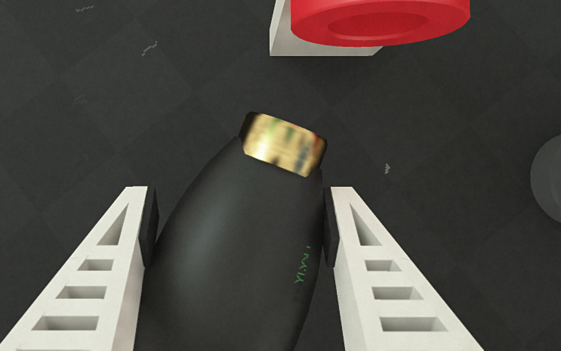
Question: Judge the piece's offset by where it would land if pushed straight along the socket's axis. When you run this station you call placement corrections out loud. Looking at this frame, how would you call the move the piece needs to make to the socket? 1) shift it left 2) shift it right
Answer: 2
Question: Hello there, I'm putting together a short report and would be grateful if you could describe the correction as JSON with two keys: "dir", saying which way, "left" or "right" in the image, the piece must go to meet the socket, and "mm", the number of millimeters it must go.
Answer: {"dir": "right", "mm": 18.9}
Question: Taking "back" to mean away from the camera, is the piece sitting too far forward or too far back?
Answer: too far back
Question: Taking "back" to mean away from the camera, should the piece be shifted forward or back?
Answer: forward
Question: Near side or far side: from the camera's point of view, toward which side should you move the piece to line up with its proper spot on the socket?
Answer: Near side
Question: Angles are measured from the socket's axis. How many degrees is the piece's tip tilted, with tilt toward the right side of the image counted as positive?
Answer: 20.8°
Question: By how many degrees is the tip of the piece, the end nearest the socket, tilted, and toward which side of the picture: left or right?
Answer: 20.8° to the right
